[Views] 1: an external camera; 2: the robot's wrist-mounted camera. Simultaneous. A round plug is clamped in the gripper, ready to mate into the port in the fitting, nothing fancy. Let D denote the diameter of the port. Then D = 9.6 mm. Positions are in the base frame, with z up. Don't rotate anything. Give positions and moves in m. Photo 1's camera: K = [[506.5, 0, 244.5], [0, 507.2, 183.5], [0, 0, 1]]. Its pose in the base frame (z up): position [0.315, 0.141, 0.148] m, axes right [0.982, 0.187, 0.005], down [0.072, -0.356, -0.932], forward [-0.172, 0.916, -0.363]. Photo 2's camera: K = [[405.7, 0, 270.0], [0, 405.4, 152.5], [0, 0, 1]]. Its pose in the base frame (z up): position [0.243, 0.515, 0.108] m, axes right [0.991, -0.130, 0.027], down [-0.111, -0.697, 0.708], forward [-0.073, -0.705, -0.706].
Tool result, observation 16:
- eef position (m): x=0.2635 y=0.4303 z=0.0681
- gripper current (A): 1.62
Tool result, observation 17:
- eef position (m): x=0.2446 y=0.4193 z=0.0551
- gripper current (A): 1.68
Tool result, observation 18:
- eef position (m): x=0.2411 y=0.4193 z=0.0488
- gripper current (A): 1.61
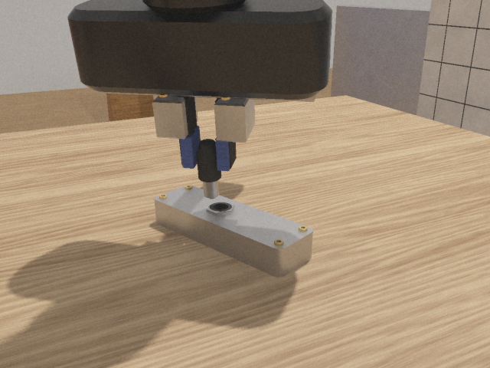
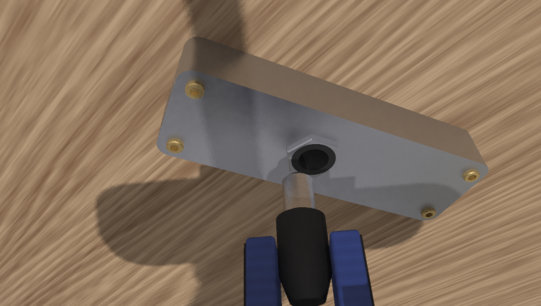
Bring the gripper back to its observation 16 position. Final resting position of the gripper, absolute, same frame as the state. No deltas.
x=0.2635 y=0.4303 z=0.0681
